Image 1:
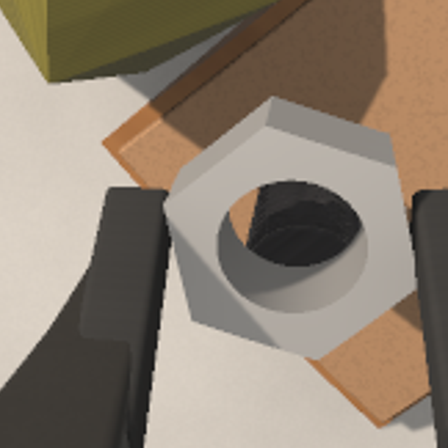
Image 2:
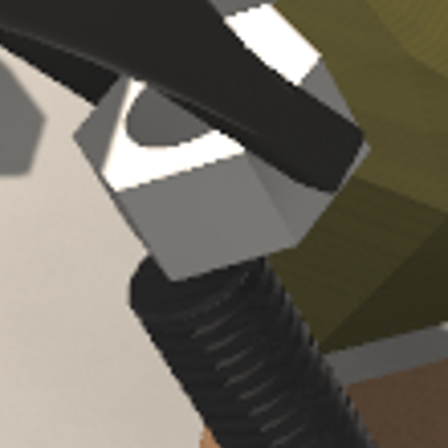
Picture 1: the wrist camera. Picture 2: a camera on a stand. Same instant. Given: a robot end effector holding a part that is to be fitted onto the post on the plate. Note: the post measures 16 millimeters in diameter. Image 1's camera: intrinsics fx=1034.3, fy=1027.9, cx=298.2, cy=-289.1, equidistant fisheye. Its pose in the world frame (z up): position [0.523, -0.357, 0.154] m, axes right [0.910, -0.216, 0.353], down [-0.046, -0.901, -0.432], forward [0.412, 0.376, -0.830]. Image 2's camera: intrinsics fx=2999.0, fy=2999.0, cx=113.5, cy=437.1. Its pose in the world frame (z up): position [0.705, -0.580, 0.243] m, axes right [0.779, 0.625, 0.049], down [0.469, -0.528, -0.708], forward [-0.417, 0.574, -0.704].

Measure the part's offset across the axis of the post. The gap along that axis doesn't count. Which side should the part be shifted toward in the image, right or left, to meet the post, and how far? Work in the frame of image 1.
Right, 1.5 mm
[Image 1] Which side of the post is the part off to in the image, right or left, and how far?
Left, 1.5 mm
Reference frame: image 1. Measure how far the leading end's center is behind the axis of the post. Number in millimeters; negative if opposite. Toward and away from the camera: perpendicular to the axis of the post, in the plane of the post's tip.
-10.9
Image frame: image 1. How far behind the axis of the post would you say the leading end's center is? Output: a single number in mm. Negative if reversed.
-10.9
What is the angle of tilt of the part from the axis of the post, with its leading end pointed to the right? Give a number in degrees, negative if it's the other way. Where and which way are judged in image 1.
0
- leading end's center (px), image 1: (296, 207)
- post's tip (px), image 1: (302, 282)
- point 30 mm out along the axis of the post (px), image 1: (294, 399)
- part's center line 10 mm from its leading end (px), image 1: (293, 236)
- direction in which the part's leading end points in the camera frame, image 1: [0.03, 0.13, 0.99]
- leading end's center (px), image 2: (247, 189)
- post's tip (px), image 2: (189, 266)
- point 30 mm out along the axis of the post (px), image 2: (61, 56)
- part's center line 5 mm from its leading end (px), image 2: (227, 155)
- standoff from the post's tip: 1.3 mm
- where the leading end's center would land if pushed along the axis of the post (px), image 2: (252, 198)
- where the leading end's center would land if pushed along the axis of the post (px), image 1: (296, 203)
